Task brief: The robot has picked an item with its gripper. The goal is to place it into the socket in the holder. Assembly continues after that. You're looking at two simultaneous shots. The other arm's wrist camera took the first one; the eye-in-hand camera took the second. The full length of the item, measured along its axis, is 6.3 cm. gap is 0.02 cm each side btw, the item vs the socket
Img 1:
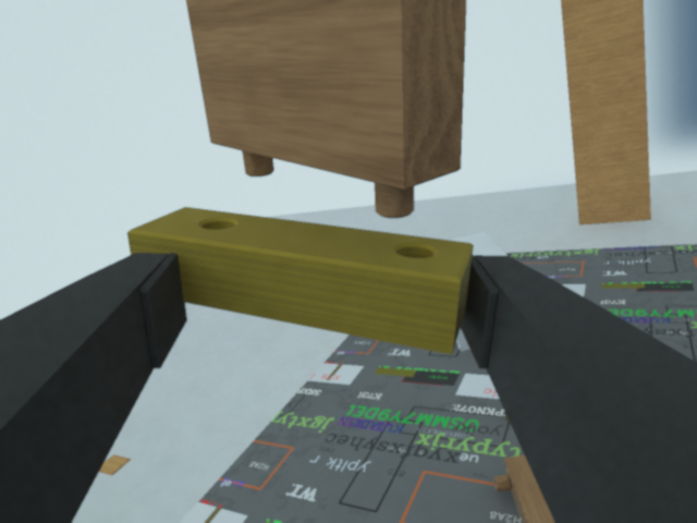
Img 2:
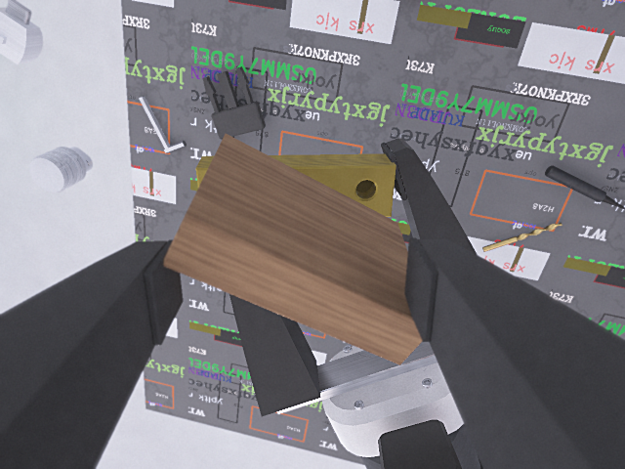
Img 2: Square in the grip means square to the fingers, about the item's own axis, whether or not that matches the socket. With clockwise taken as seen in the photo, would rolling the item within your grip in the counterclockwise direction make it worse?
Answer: No
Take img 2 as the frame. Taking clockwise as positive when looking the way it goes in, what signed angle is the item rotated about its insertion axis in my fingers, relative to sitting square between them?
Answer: 29°
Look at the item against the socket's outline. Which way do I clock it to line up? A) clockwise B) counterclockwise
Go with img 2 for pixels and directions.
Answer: B
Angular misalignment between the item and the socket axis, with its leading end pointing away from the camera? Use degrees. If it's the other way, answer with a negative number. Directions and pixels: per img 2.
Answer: -4
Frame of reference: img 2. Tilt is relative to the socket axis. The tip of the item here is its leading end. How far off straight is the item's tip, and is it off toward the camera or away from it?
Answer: 4°, toward the camera
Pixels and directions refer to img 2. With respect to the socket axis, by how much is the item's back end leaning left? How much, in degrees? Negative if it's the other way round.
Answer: 4
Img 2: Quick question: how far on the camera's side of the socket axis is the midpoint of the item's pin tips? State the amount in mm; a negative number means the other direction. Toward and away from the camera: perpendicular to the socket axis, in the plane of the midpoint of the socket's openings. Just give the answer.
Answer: 4.8
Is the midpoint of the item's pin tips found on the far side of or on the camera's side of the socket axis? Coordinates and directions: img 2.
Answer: camera's side
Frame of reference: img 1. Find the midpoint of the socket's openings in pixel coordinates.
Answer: (310,235)
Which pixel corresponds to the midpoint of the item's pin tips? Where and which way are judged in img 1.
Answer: (317,190)
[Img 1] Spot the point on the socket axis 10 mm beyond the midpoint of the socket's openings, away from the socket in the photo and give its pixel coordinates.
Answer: (310,191)
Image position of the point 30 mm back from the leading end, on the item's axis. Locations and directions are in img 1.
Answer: (304,45)
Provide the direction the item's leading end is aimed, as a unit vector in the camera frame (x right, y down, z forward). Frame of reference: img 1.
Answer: [0.06, 0.91, 0.42]
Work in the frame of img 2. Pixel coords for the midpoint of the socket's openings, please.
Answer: (304,191)
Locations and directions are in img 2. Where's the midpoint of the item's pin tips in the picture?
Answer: (305,188)
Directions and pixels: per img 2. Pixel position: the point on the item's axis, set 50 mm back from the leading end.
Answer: (305,267)
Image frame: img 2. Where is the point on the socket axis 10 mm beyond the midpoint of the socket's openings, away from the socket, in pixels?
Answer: (306,201)
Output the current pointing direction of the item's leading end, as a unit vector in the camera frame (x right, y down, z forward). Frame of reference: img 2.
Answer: [-0.01, -0.51, 0.86]
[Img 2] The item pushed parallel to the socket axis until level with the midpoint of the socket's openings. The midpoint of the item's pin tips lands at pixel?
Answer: (304,179)
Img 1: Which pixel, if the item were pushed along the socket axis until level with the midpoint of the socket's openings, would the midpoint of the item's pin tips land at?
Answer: (317,229)
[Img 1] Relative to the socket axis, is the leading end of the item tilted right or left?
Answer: right
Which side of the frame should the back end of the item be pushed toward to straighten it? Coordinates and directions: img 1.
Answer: Right
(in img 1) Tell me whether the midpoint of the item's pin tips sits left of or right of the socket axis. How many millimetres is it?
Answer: right, 1.7 mm
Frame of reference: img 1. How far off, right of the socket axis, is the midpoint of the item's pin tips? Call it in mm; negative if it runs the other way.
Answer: 1.7
